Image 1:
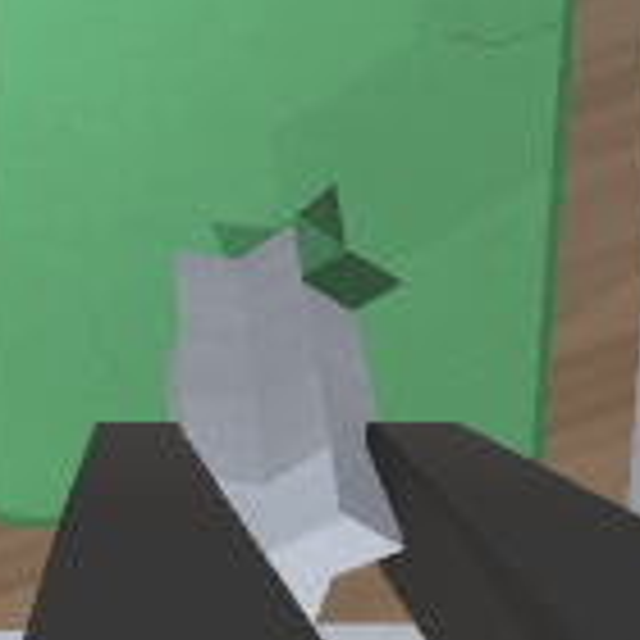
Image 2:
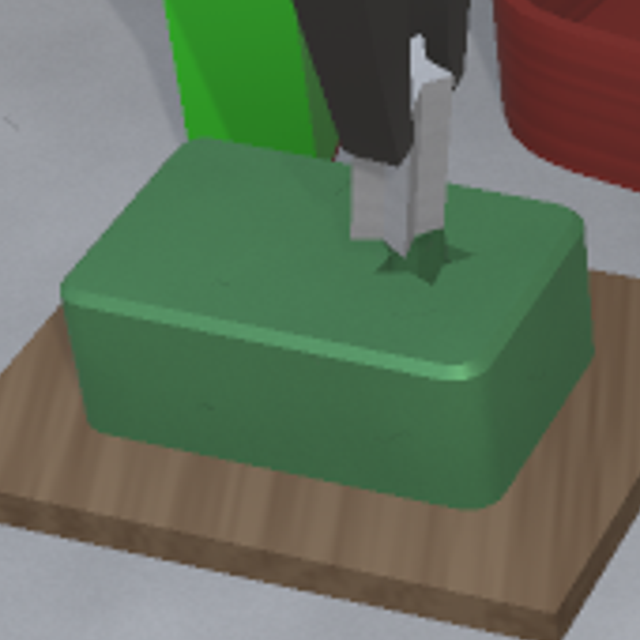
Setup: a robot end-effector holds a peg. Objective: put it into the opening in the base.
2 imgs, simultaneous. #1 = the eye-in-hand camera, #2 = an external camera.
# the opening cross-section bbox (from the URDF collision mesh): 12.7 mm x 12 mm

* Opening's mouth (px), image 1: (296, 283)
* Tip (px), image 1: (252, 308)
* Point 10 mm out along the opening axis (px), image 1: (345, 323)
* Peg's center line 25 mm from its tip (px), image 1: (280, 534)
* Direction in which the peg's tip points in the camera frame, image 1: [0.15, -0.42, 0.89]
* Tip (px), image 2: (394, 220)
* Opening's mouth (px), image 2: (420, 255)
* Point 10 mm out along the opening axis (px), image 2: (412, 184)
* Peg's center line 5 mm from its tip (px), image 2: (395, 192)
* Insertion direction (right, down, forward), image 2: [0.00, 0.71, 0.70]
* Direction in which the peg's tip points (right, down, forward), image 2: [-0.16, 0.50, 0.85]
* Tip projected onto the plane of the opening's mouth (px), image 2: (401, 276)
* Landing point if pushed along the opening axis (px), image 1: (218, 277)
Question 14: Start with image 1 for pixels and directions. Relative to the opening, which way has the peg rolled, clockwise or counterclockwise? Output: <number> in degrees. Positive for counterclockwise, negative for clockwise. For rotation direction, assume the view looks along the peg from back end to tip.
0
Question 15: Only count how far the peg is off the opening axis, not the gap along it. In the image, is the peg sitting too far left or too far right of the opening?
Left
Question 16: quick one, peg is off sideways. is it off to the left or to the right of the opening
to the left
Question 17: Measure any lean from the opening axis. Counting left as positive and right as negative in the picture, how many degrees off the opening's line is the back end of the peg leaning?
11°
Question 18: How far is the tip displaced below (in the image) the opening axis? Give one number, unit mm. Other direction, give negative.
-0.4
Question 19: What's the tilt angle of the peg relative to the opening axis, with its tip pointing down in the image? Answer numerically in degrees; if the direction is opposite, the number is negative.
-13
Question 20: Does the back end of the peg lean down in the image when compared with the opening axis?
Yes
